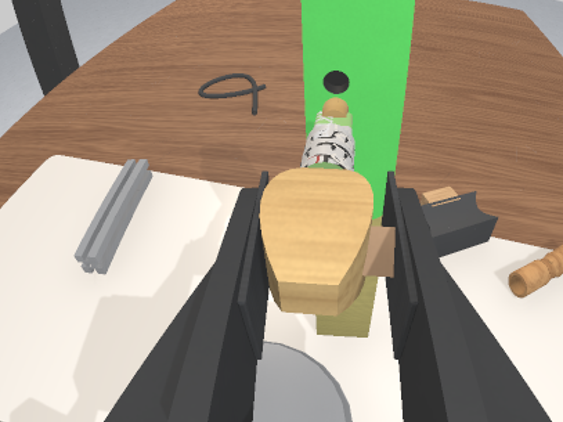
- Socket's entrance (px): (336, 82)
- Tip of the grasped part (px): (335, 108)
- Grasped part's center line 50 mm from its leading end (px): (316, 245)
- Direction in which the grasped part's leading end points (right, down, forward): [0.08, -0.66, 0.75]
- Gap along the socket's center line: 12 mm
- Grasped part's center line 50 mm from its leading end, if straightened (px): (316, 263)
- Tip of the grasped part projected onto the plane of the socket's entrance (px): (338, 88)
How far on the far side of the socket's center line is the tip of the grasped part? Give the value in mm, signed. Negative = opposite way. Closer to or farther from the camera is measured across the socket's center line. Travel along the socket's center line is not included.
2
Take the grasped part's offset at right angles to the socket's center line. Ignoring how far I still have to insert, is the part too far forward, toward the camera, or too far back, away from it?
It's too far back.
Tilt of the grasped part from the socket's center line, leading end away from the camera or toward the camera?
Away
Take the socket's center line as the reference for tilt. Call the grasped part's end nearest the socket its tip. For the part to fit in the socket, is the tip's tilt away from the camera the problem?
Yes
